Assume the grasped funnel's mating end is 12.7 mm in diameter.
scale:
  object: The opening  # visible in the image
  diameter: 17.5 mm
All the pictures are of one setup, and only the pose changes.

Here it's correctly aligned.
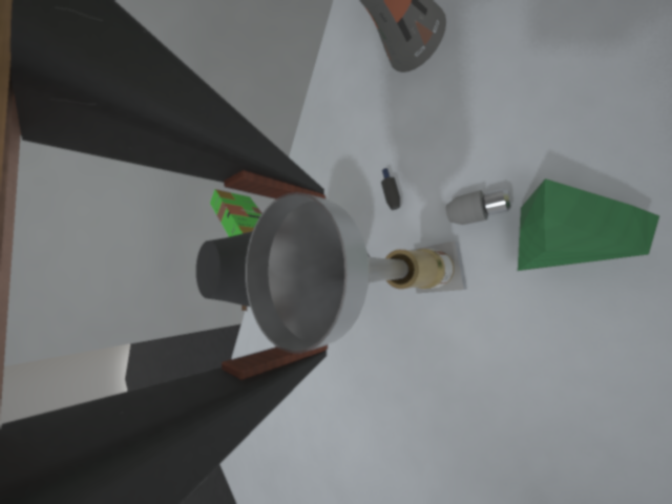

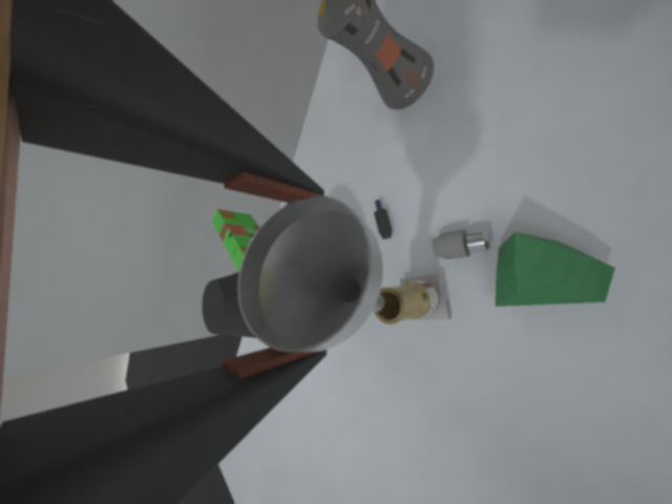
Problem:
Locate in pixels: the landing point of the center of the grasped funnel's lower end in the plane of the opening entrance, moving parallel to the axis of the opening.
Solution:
[387, 300]

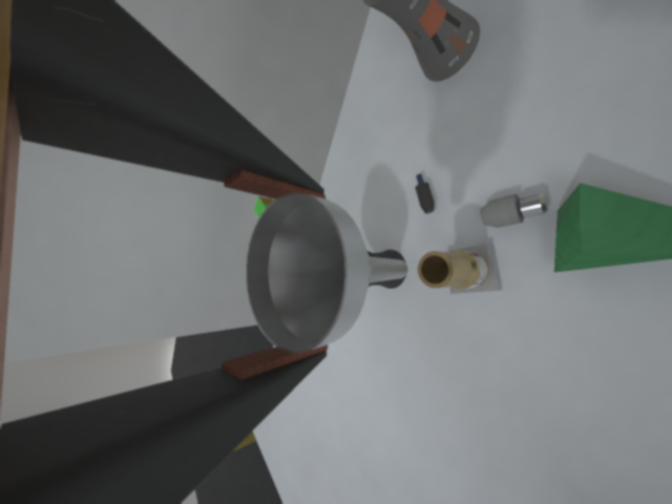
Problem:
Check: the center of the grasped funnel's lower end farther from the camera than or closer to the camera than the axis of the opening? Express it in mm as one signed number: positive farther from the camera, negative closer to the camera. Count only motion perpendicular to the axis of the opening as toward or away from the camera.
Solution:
8
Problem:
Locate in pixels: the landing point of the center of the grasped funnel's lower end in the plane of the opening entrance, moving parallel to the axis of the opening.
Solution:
[422, 269]
